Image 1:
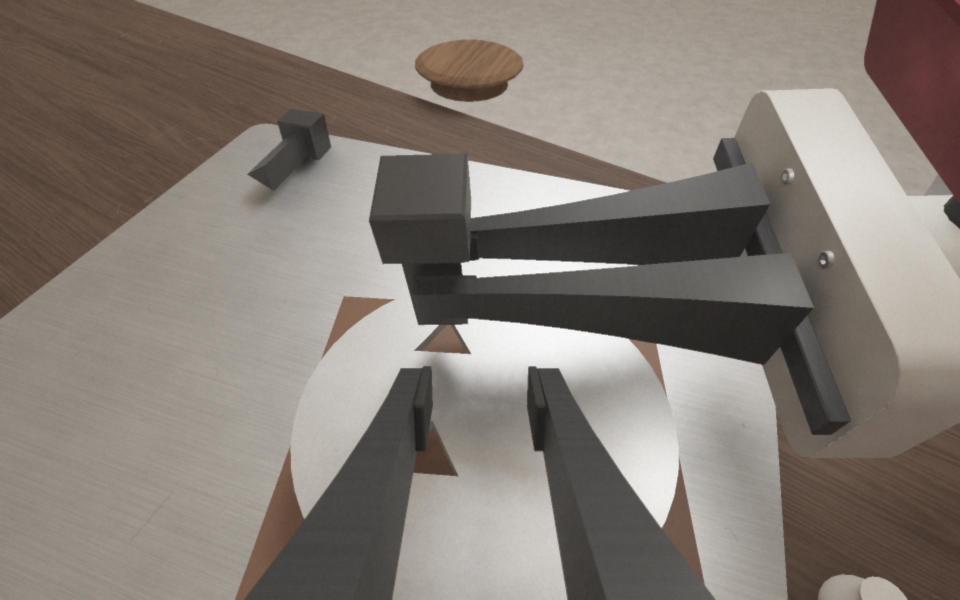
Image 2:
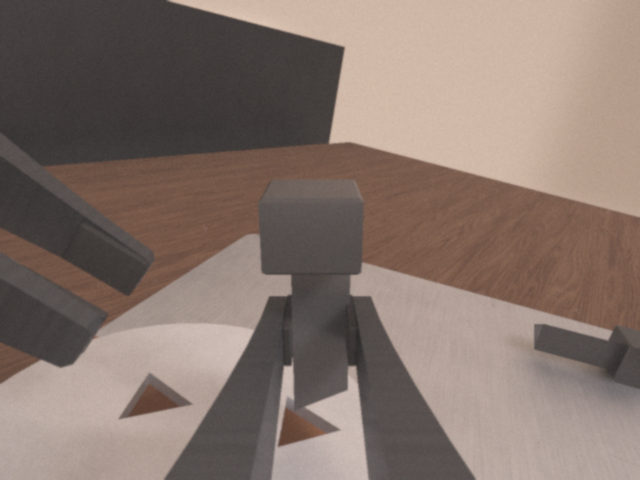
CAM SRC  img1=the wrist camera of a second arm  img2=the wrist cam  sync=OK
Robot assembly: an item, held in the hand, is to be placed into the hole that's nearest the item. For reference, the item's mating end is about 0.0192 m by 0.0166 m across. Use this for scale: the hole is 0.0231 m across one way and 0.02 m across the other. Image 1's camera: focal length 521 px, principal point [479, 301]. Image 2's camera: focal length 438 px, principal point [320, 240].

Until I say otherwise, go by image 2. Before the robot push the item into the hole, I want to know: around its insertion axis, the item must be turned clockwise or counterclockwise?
Clockwise
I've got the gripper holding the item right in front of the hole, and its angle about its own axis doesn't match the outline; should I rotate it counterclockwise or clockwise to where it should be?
Rotate it 3° clockwise.
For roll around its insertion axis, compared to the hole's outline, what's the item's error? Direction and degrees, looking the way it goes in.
Counterclockwise 3°
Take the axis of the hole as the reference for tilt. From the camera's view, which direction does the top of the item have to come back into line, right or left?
Right
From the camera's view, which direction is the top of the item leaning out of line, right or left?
Left
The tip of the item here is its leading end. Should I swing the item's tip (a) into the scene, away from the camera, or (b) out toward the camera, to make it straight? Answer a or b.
a
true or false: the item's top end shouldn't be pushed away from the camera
true
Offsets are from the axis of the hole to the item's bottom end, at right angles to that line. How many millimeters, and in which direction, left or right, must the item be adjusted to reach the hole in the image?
1.6 mm, left
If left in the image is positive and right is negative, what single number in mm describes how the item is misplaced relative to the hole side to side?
-1.6 mm
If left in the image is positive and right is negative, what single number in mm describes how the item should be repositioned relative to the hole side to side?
+1.6 mm
